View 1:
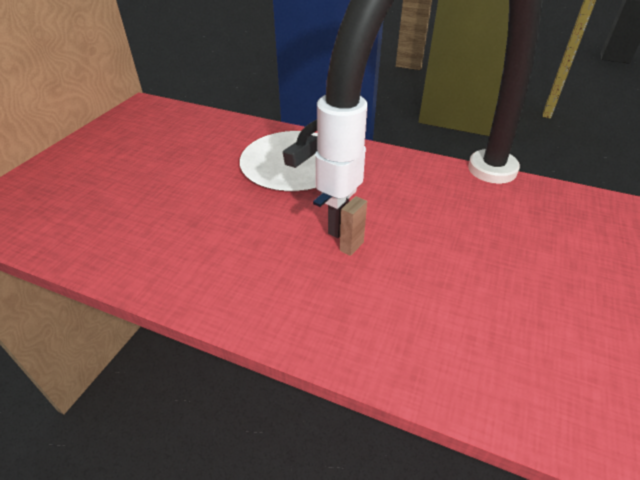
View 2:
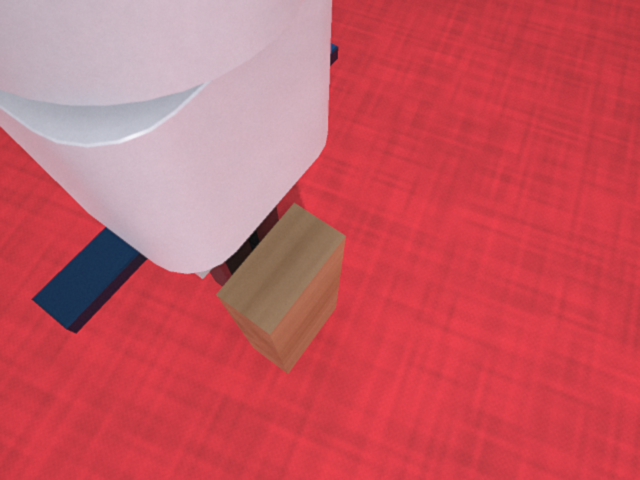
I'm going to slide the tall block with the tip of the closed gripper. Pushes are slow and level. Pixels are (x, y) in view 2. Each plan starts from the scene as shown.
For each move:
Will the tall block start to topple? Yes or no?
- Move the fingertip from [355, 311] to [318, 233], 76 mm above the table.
Yes
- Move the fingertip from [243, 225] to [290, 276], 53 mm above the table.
Yes
